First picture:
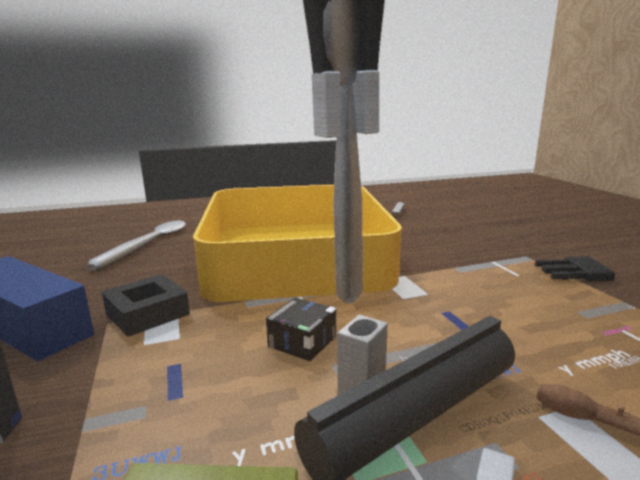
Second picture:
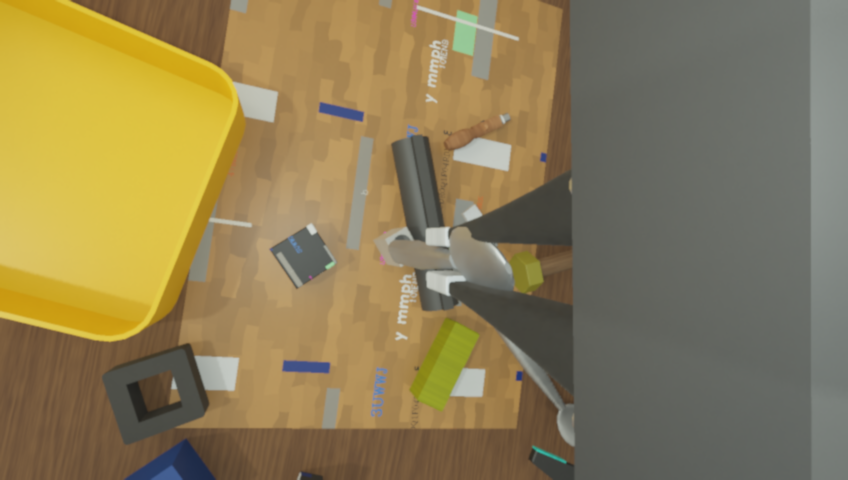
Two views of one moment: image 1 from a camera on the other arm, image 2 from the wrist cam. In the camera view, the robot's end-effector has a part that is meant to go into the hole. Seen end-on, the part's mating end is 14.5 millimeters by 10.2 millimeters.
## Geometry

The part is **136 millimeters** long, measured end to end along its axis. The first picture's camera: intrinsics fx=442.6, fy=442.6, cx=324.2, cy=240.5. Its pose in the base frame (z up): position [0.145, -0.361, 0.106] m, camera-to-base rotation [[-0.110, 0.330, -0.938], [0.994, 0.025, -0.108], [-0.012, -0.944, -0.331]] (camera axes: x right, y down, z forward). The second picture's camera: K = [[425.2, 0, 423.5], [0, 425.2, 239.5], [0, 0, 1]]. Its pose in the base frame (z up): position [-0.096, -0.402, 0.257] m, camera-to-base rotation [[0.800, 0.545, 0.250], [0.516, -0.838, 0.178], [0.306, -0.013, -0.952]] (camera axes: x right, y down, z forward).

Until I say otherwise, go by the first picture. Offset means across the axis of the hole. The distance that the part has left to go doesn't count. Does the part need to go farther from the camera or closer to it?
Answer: Closer to the camera, by 5.3 mm.
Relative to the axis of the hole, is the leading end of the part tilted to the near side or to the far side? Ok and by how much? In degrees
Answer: 0.4 degrees to the far side
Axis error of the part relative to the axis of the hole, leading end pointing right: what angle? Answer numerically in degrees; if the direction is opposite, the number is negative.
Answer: 1.3
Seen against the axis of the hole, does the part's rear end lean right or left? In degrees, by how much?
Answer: 1.3 degrees left
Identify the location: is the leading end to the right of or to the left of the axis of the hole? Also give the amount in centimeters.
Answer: 0.64 cm left
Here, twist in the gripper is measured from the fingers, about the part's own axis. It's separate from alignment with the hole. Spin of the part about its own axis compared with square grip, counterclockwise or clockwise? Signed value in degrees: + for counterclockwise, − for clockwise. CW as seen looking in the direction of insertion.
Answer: 26.2
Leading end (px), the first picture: [349, 299]
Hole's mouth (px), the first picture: [363, 327]
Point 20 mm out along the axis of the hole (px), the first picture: [363, 288]
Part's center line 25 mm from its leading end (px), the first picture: [348, 249]
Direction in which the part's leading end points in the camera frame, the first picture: [0.04, 0.94, 0.34]
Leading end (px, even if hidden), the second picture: [396, 251]
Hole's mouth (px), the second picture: [404, 246]
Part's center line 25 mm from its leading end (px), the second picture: [407, 253]
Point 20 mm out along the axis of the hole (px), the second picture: [412, 246]
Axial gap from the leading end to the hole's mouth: 1.17 cm
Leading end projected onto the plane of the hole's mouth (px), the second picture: [391, 251]
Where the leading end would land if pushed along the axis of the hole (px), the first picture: [349, 321]
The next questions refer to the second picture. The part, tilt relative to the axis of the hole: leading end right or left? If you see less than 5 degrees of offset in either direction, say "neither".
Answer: neither
